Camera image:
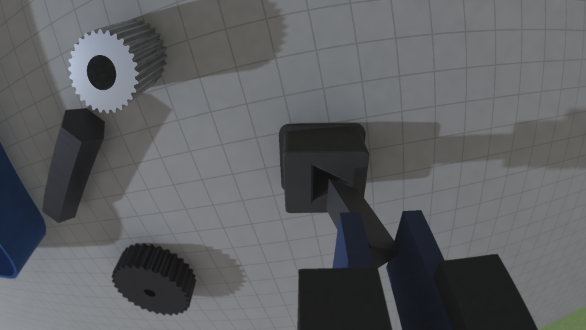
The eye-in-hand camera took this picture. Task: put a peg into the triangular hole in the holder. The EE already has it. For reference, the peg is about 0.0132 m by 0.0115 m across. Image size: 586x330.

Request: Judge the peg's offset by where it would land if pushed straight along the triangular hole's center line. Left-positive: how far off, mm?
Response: -3.7 mm
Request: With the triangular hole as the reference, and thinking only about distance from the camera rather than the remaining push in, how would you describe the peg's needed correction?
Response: Closer to the camera
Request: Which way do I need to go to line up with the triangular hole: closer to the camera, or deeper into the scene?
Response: Closer to the camera.
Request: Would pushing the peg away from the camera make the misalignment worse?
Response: Yes
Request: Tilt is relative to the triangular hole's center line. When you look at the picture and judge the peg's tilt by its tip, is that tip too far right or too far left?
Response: The tip is too far left.
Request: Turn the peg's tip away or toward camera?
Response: away
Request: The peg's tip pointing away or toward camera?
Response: toward
